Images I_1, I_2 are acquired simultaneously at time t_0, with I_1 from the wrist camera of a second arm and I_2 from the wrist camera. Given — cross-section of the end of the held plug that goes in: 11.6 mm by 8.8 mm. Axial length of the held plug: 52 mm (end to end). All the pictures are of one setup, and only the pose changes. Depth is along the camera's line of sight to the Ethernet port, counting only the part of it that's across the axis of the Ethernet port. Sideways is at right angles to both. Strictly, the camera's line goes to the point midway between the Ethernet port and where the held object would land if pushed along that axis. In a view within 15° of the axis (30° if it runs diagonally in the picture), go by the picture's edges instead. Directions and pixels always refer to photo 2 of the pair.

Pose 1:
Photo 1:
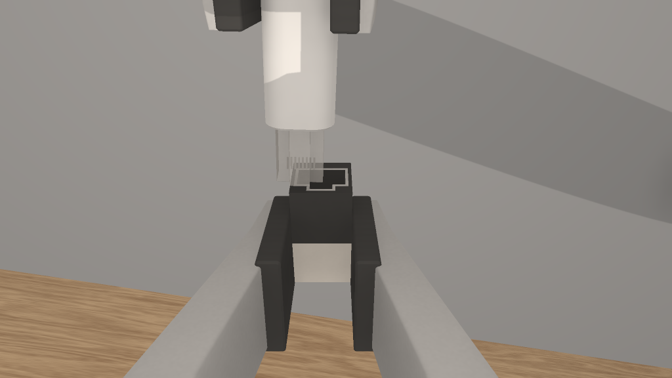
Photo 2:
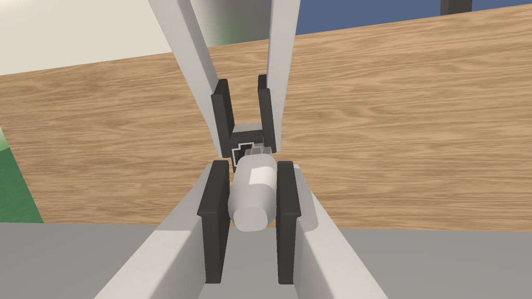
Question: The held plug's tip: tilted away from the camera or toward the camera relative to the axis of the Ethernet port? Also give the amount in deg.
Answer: 4 degrees toward

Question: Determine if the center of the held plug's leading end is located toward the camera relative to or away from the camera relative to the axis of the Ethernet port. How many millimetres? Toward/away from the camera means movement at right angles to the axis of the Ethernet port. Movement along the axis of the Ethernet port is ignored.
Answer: 2.0 mm toward

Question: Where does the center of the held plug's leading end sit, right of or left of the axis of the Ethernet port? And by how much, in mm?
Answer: 5.1 mm right
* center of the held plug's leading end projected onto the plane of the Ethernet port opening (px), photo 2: (259, 153)
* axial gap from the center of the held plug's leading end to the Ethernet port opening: 0.6 mm

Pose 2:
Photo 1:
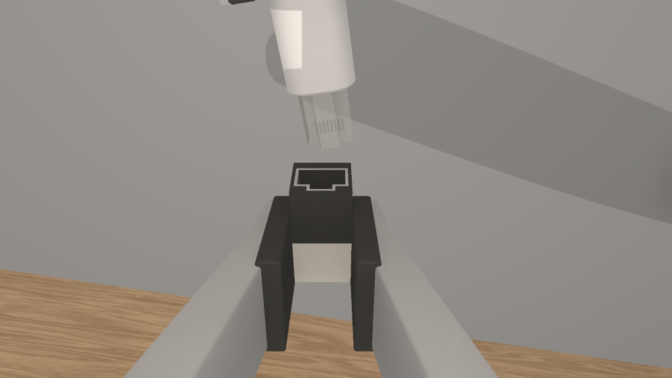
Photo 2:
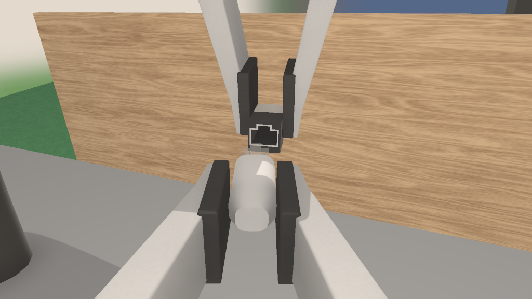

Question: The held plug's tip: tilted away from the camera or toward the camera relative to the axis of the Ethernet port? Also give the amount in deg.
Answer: 3 degrees away

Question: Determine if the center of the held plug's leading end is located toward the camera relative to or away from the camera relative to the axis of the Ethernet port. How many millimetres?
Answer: 5.7 mm away

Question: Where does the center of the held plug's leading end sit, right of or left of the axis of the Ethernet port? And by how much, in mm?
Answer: 0.6 mm left
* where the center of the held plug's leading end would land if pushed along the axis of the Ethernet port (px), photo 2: (258, 147)
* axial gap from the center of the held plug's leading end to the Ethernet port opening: 8.3 mm

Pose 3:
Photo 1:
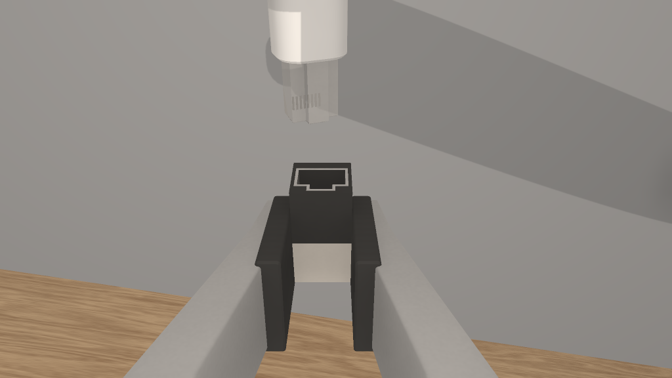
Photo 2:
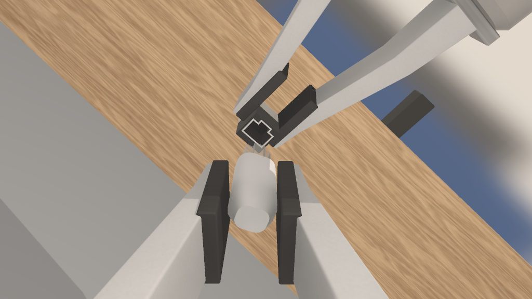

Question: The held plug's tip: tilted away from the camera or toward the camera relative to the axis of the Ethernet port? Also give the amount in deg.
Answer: 0 degrees

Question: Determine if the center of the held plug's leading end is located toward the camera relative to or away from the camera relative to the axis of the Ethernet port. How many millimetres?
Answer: 4.0 mm away

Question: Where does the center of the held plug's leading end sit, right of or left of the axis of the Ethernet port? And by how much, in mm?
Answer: 0.2 mm left
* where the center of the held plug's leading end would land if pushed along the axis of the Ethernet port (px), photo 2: (256, 141)
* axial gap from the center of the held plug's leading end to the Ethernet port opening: 16.0 mm

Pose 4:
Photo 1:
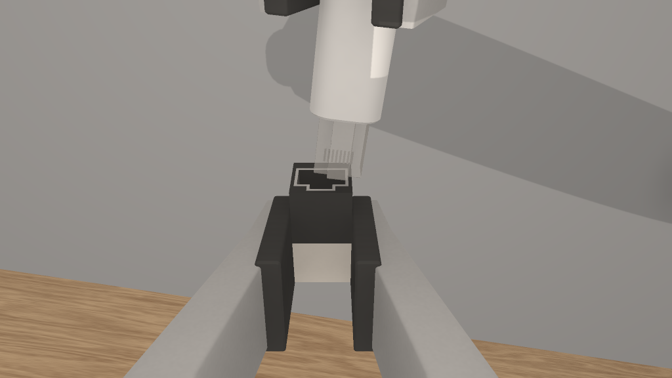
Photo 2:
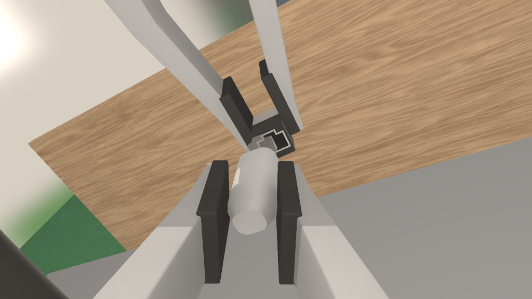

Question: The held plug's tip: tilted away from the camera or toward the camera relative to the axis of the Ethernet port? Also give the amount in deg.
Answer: 7 degrees toward

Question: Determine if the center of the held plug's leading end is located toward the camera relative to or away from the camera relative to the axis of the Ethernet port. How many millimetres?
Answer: 1.1 mm toward

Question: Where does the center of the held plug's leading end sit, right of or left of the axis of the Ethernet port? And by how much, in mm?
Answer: 5.0 mm left
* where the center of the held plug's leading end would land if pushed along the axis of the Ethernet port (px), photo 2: (262, 142)
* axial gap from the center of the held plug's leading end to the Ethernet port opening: 3.9 mm
